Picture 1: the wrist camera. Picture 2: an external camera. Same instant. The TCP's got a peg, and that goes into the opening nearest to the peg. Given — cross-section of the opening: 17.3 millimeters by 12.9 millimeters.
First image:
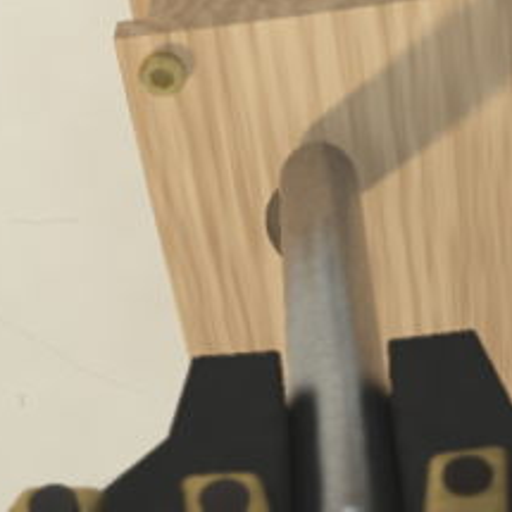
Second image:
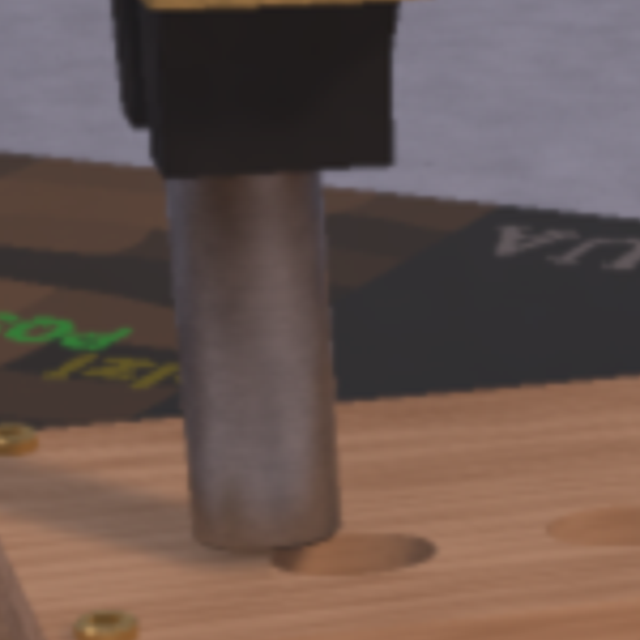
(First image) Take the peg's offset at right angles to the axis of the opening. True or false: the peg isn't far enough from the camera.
True
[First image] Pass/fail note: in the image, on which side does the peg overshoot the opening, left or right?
Right
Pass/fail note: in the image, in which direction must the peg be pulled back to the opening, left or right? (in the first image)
Left
